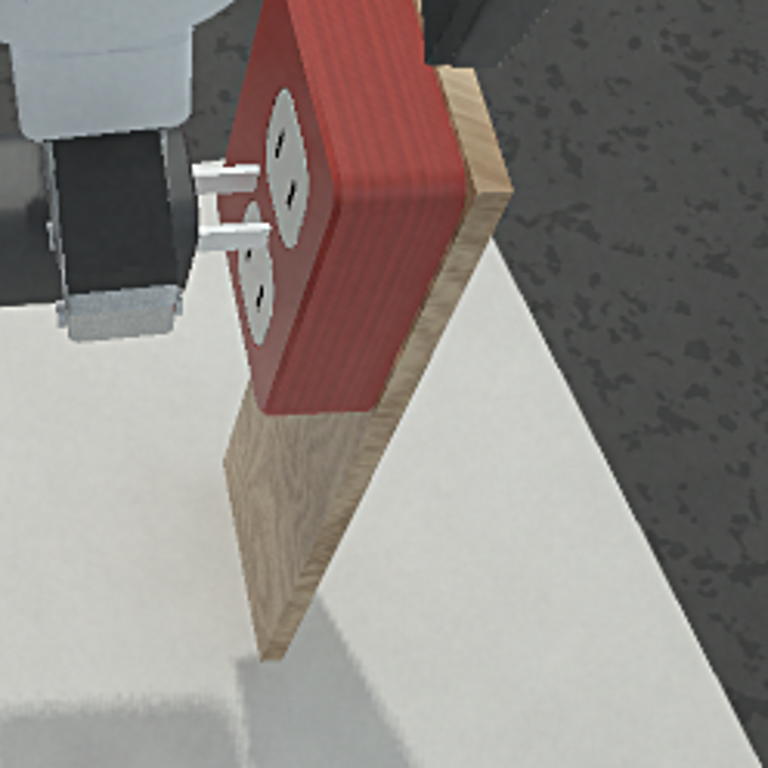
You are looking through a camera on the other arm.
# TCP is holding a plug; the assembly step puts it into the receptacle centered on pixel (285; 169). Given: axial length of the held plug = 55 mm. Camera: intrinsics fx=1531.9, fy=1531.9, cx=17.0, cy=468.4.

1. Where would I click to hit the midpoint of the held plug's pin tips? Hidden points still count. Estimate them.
[263, 206]

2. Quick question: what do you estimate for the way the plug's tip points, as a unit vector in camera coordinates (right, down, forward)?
[0.99, -0.07, 0.08]

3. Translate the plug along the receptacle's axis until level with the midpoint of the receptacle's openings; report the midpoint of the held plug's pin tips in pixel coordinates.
[304, 204]

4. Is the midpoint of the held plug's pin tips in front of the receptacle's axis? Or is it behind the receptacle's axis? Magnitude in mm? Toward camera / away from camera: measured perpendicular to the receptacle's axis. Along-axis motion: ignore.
Hard to tell from this view: somewhere between 15.0 mm in front and 5.0 mm in front. I'd look again from closer, or from another side.

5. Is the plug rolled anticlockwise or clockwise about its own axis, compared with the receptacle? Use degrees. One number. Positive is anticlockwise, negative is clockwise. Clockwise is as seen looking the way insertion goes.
-6

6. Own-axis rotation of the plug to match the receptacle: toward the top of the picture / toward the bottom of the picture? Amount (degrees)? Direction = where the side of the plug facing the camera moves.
Up, 6°

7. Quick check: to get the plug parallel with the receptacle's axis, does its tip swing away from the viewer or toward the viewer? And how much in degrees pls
0°

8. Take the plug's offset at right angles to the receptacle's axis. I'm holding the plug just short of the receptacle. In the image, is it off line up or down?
down

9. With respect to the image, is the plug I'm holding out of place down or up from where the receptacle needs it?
down

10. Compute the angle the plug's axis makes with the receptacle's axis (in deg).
1°
